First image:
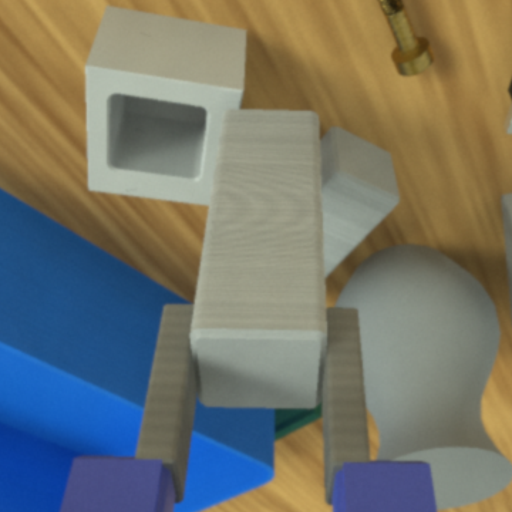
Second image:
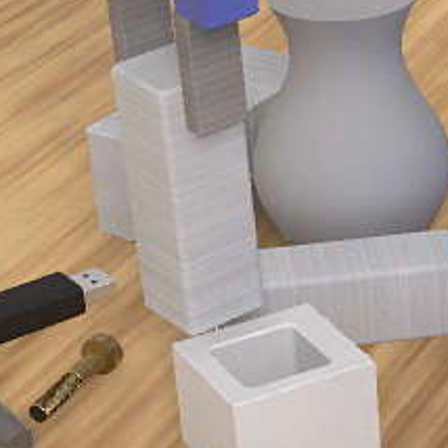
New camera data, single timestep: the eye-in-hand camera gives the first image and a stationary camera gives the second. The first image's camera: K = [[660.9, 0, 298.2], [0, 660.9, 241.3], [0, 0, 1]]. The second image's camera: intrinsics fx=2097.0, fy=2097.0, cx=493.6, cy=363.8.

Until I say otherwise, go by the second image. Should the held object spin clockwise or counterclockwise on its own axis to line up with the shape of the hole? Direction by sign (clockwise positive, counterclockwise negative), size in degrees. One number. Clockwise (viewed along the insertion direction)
10

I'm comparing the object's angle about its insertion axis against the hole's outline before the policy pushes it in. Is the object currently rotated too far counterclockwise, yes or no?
Yes.

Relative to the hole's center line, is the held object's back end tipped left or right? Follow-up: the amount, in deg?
Left, 1 degree

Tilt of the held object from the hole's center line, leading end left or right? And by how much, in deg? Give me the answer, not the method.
Right, 1 degree

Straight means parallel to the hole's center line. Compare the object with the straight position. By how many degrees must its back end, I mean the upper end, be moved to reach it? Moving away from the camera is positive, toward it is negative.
+3°

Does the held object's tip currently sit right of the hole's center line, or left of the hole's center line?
Left

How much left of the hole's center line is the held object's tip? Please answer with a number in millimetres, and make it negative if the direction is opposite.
16

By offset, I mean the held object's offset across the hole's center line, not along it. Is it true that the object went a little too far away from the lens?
Yes

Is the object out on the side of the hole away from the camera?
Yes
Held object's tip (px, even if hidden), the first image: (270,147)
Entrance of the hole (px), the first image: (157,140)
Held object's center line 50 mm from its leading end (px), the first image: (263,284)
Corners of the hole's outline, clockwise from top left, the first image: (109,94), (208,109), (199,181), (109,169)
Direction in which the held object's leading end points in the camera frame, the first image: [0.00, -0.69, 0.72]
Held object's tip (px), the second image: (204,306)
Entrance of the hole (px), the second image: (270,354)
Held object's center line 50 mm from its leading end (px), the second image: (184,144)
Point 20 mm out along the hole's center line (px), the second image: (264,288)
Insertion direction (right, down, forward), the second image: [0.02, 0.86, 0.51]
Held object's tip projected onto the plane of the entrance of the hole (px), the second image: (205,314)
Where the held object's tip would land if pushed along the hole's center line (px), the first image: (270,141)

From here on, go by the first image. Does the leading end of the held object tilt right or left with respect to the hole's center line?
Right

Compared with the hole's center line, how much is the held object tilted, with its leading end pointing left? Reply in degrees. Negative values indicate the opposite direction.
-2
